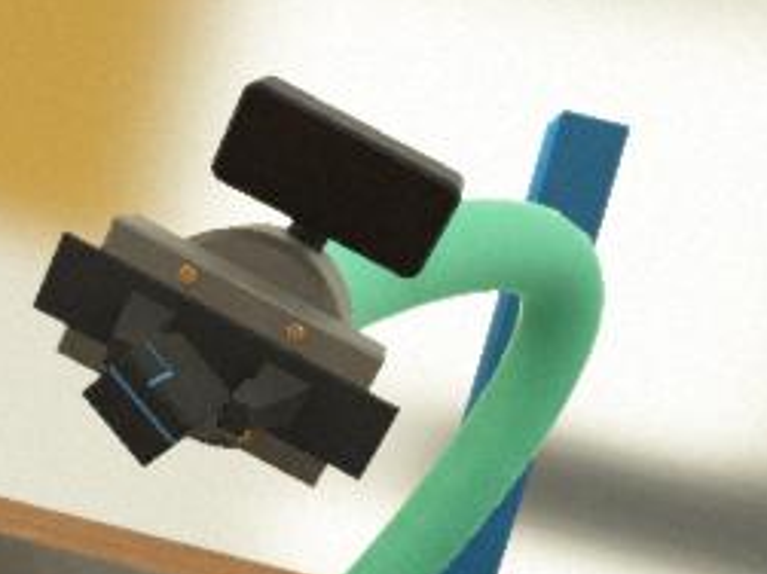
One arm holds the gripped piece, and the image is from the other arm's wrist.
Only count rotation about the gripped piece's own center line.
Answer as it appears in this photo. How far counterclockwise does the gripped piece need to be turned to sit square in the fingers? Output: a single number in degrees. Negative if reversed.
22
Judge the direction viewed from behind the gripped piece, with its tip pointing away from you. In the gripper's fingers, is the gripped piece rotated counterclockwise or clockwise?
counterclockwise
